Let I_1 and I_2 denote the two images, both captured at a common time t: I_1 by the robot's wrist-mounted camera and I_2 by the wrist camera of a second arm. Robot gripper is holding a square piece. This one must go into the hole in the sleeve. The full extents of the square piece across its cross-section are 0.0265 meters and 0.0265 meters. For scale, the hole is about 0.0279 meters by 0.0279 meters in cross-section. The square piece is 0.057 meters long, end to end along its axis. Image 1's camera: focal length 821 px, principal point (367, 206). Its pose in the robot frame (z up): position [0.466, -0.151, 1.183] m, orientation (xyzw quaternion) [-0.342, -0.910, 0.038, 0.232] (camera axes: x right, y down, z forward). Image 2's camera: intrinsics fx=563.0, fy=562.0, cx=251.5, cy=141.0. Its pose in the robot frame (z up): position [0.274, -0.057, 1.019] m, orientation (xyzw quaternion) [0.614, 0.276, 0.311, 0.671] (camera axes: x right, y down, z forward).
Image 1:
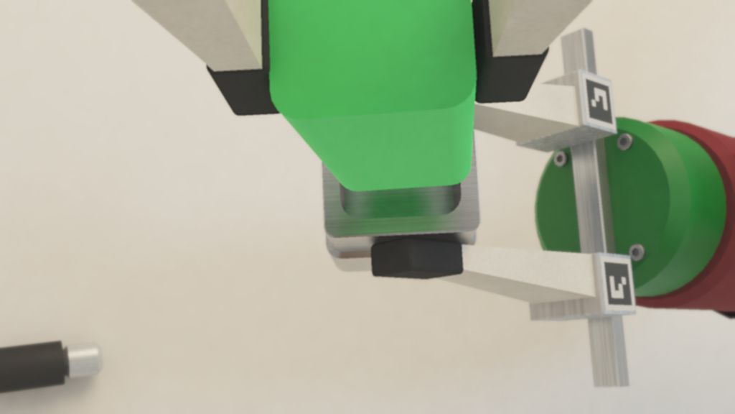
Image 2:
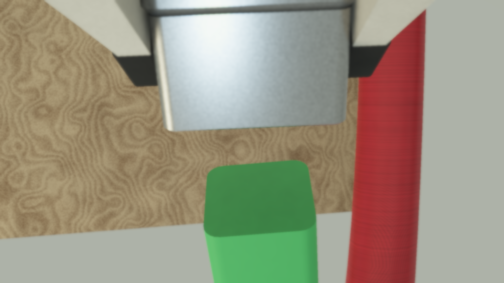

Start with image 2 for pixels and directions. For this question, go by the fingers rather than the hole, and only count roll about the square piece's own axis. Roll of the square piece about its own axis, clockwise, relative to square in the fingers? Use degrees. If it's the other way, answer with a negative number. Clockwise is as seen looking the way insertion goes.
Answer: 0

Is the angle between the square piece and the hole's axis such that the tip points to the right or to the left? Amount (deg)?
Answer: Left, 3 degrees

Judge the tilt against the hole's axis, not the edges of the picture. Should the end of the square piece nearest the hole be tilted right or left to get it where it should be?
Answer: right

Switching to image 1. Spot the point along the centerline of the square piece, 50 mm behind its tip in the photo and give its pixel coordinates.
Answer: (374, 34)

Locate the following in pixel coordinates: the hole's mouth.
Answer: (398, 158)

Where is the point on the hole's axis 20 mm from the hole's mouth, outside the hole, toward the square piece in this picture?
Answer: (399, 133)

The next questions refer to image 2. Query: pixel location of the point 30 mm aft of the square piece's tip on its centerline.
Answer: (267, 277)

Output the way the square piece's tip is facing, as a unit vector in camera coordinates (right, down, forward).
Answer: [-0.09, -0.81, -0.58]

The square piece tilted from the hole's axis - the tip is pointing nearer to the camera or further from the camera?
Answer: Nearer

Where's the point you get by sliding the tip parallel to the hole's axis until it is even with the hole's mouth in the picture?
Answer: (254, 89)

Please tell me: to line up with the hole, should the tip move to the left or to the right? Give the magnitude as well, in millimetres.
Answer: Left, 0.2 mm

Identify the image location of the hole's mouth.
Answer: (253, 89)

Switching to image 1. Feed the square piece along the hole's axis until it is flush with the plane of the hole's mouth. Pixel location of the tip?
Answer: (399, 158)

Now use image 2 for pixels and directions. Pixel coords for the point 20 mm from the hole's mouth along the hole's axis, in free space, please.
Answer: (256, 165)

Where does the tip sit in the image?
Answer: (258, 195)

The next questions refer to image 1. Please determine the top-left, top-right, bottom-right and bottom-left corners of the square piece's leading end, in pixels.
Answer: (332, 62), (463, 52), (472, 183), (337, 192)

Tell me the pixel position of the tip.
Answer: (401, 122)

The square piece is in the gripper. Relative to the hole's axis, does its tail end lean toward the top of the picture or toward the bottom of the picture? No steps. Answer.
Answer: Down
